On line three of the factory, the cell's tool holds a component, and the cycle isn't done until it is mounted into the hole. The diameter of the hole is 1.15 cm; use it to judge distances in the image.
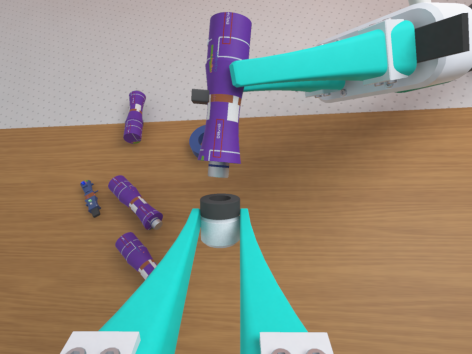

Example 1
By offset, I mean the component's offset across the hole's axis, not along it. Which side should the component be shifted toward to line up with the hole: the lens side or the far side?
the far side
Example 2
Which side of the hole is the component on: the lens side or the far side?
the lens side
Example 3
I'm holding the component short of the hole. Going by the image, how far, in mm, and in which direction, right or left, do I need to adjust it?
0.9 mm, right
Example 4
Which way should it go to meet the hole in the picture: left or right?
Right
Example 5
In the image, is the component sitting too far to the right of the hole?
No
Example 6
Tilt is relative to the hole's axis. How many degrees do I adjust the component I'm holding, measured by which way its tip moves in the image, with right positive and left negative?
6°
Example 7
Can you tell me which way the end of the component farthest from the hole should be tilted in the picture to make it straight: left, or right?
Left
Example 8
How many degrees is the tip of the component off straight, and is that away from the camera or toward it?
9°, toward the camera
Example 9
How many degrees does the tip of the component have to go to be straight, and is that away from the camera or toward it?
9°, away from the camera
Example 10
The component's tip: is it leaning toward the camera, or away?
toward
